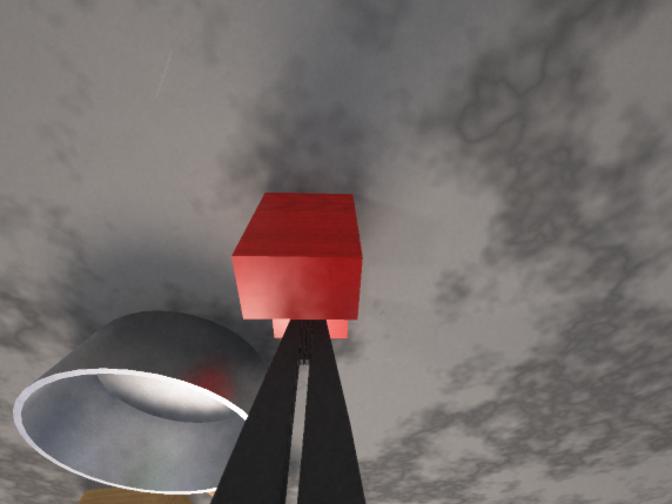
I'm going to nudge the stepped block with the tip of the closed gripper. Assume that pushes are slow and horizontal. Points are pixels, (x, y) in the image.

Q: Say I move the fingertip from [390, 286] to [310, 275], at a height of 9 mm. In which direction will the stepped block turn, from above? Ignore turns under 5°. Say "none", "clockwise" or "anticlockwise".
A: clockwise
